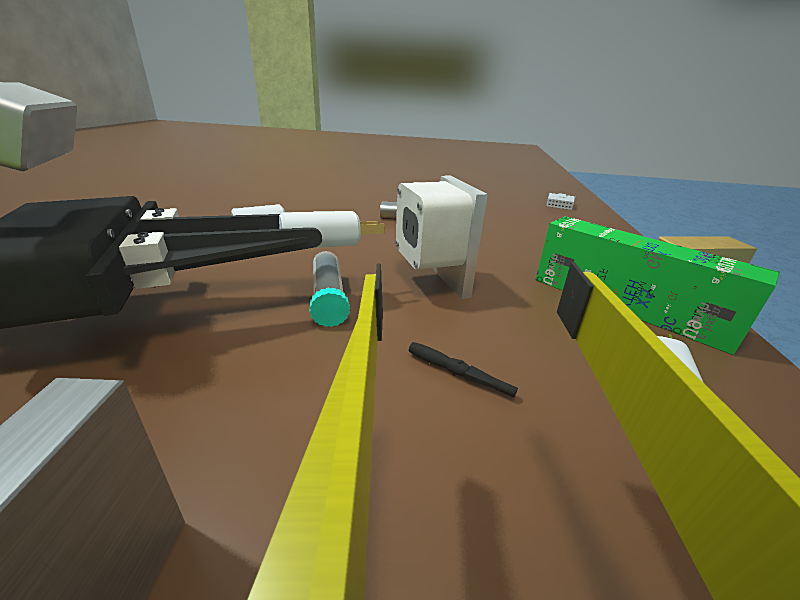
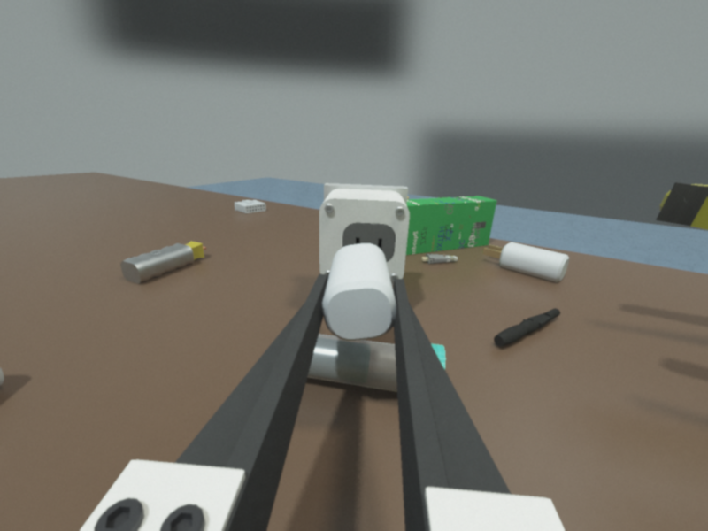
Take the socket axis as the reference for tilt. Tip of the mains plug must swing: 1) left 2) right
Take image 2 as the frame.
2
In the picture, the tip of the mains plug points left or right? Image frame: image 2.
left
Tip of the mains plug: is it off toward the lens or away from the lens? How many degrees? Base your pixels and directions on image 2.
Away from the lens, 3°
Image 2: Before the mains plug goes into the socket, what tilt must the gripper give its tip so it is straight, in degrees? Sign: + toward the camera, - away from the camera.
+3°
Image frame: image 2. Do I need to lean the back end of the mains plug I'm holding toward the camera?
No.
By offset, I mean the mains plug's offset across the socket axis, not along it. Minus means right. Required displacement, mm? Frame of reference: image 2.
-4.6 mm
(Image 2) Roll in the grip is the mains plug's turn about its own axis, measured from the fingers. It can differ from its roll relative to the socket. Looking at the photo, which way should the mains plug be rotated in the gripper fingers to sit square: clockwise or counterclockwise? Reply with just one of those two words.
clockwise
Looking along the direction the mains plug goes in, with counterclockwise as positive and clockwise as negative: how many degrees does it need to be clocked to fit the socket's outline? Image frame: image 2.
-10°
